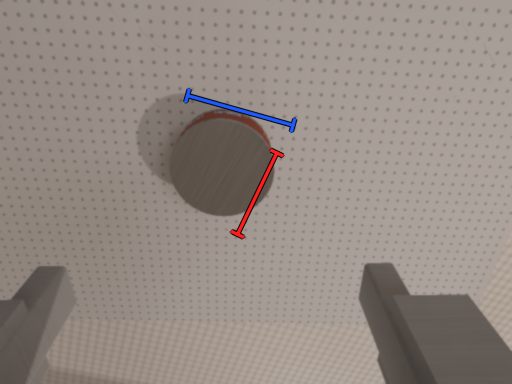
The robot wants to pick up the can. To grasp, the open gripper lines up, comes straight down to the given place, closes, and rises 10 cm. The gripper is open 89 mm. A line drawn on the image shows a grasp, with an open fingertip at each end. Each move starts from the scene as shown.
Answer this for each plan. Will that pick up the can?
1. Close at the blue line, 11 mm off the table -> No.
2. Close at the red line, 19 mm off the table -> No.
